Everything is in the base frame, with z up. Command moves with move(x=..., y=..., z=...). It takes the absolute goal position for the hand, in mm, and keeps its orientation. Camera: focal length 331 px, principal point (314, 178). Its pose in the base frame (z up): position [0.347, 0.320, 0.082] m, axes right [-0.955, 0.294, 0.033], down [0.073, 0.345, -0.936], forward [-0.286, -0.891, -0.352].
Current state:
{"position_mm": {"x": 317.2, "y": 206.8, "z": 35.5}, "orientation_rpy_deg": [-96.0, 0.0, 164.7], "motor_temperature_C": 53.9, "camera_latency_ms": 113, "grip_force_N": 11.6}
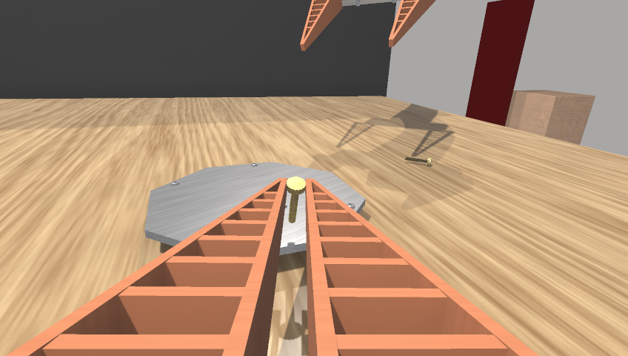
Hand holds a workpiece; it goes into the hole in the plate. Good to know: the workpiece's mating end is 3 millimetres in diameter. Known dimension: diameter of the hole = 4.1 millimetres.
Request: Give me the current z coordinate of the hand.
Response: 35.5 mm

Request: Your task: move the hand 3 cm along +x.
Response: move(x=347.2, y=206.8, z=35.5)
